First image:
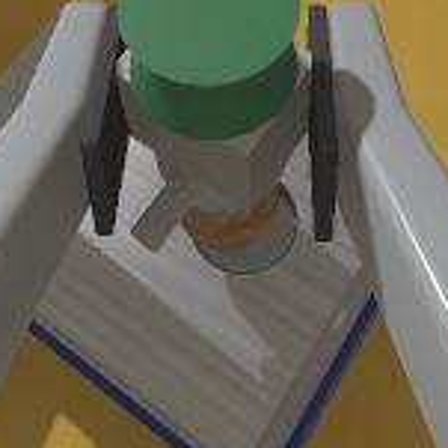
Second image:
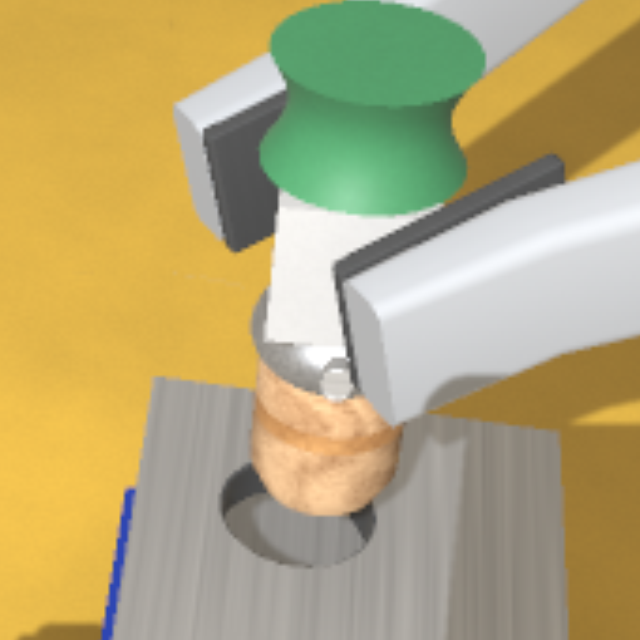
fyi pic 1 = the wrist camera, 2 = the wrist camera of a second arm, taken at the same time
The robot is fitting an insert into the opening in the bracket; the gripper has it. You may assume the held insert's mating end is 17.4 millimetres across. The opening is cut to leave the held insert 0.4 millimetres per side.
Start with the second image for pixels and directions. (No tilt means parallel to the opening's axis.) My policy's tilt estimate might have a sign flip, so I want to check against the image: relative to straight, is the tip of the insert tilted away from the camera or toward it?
The tip is tilted toward the camera.
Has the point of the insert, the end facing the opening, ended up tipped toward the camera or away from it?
Toward the camera
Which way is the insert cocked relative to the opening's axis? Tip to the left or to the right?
Right
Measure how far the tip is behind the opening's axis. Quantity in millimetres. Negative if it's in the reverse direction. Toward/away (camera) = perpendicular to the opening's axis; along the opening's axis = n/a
-1
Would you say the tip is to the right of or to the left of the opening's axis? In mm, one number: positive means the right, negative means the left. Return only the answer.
2
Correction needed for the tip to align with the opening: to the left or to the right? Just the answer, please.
Left
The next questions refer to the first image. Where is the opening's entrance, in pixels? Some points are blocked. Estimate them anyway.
(243, 219)
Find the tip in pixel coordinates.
(226, 207)
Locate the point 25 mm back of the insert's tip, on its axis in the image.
(219, 135)
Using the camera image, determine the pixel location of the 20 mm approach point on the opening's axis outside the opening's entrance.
(229, 167)
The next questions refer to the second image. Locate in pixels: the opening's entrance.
(297, 509)
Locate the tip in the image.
(320, 478)
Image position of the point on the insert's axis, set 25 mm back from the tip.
(342, 307)
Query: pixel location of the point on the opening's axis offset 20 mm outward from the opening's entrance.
(321, 389)
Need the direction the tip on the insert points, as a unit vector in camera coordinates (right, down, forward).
[-0.01, 0.78, 0.63]
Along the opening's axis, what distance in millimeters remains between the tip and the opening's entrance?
7 mm
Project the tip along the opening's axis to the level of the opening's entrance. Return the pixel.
(311, 519)
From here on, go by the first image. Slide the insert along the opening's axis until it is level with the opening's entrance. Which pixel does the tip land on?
(231, 224)
